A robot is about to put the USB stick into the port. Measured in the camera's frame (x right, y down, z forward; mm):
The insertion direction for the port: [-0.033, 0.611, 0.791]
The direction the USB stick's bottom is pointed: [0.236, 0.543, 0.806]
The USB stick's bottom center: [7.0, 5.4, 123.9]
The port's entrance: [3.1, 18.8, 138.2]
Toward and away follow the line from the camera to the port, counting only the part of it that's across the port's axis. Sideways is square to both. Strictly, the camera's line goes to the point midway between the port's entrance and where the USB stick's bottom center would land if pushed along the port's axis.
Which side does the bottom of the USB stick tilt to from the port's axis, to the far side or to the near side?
Far side

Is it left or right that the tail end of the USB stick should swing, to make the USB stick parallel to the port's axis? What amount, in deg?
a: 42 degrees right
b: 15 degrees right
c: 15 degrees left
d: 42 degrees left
b

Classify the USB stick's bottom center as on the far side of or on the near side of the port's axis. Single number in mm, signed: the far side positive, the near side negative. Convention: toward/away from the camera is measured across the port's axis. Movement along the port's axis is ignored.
2.2

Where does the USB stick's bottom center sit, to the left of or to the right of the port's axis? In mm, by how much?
2.9 mm right
